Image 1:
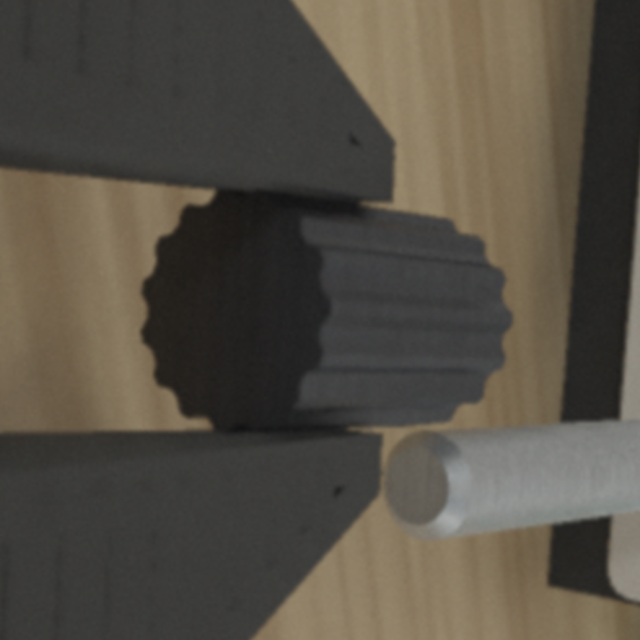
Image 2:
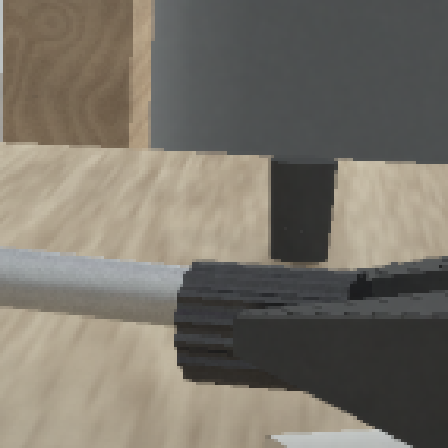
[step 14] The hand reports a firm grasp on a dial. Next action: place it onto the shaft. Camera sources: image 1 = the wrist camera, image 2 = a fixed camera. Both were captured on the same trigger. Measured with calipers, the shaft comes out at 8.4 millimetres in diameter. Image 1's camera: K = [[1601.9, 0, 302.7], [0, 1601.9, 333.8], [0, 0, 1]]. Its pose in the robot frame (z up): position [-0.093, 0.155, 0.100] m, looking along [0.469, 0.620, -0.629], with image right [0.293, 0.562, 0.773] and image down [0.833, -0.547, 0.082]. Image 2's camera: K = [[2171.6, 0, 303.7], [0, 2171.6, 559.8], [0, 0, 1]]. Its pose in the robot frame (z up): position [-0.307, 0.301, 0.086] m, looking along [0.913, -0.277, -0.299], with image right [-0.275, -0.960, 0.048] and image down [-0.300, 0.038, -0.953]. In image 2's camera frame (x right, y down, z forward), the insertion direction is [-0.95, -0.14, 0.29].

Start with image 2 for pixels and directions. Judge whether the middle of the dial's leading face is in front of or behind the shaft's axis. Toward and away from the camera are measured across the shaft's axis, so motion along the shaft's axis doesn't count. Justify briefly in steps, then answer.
Image 2: leading end at x=195, y=321, shaft at x=224, y=301
Image 1: leading end at x=420, y=320, shaft at x=416, y=486
Let g be the gap along the axis, d the offset away from image 2's camera, and s the offset downward in image 2
s ≈ 3.0 mm
In image 2 it looks -3.5 mm out along the axis: 0.94 g + 0.34 d = -3.5
In image 1 it looks -12.3 mm across the axis (down is positive): 0.91 d - 0.41 s = -12.3
Solving: g = 0.7 mm, d = -12.2 mm
Final answer: in front
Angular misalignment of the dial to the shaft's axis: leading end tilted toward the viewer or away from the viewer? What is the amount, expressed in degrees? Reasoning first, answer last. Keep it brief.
Leading end at x=195, y=321
10 mm back along its center line: x=267, y=326
If it were straight, that would be at x=267, y=329
The difference has a component of 0.4 px toward the viewer
At about 2.44 px/mm, that's 0.4 / 2.44 = 0.2 mm
Its tail end leans asin(0.2 / 10) = 1° that way, so its leading end points away from the viewer
Final answer: 1° away
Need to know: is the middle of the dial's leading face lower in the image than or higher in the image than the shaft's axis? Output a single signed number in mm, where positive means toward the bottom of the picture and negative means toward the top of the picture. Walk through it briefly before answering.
Leading end at x=195, y=321, shaft at x=224, y=301
Gap along the axis ≈ 0.7 mm
Pushed straight on, it lands at x=191, y=320
Its miss has a component of 22.4 px toward the bottom of the picture
Scale that way ≈ 7.53 px/mm
Offset = 22.4 / 7.53 = 3.0 mm
Final answer: 3.0
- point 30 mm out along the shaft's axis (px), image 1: x=135, y=513
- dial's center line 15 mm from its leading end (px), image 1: x=299, y=313
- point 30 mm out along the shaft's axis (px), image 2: x=437, y=325
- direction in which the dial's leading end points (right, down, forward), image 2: [-0.95, -0.11, 0.30]
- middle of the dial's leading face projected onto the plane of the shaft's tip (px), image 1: x=424, y=320
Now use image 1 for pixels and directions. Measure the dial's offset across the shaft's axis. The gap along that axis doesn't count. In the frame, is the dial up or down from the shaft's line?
It's up from the line in the frame.
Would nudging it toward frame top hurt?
Yes
